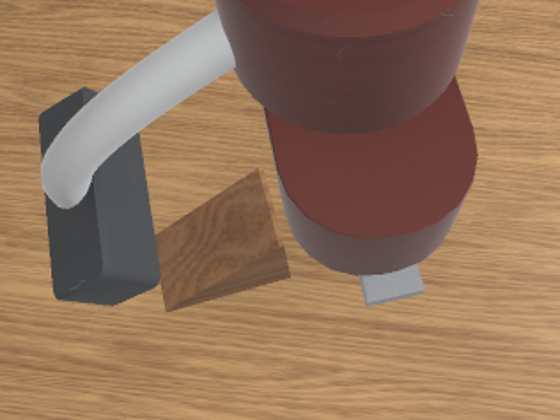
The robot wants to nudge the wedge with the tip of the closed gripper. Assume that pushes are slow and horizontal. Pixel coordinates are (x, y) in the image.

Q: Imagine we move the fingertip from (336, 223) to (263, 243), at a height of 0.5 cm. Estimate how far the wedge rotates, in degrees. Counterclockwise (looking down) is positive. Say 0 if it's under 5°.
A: 0
